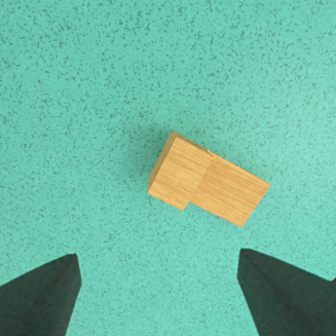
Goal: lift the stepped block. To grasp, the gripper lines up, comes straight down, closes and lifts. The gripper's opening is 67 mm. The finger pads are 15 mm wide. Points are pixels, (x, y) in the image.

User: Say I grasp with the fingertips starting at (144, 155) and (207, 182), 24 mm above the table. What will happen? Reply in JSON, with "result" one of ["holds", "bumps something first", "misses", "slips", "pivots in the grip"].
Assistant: {"result": "holds"}
